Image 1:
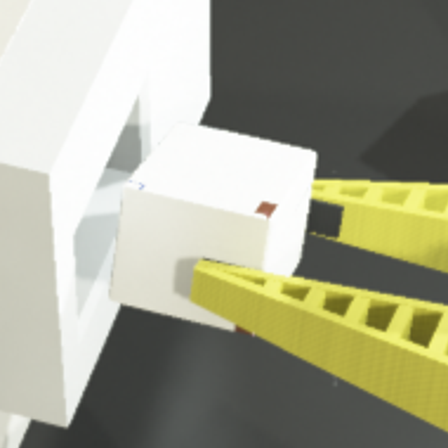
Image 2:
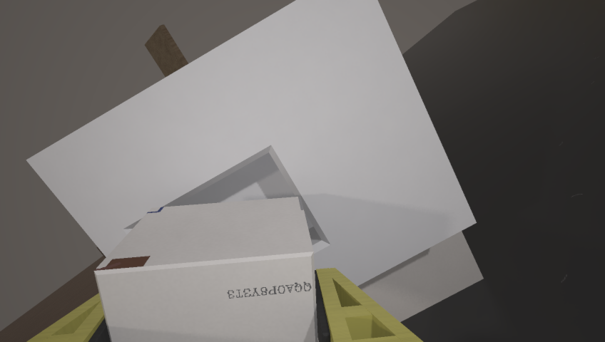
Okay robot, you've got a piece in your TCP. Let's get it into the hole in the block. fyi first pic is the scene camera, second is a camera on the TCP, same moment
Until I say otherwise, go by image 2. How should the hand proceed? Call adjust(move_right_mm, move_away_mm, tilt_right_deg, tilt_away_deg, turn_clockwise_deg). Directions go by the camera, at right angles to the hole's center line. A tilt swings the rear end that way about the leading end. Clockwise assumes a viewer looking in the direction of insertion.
adjust(-1.4, 0.7, 0, 0, -26)
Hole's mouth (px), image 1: (114, 204)
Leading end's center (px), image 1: (142, 207)
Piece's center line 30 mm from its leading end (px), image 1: (264, 236)
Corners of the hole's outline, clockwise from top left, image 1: (146, 79), (149, 177), (81, 332), (75, 234)
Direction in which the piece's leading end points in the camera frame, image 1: [-0.96, -0.20, 0.17]
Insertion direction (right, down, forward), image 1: [-0.96, -0.20, 0.17]
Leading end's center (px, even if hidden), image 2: (232, 245)
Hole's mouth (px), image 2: (229, 237)
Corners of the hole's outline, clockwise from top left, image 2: (131, 231), (268, 153), (322, 242), (195, 312)
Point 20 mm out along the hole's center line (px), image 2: (221, 270)
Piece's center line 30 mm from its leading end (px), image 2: (217, 307)
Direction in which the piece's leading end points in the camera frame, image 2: [-0.08, -0.26, 0.96]
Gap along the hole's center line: 0.65 cm
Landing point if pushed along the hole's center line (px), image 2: (234, 236)
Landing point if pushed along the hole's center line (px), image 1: (116, 201)
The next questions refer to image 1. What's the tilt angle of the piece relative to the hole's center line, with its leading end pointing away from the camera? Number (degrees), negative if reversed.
0
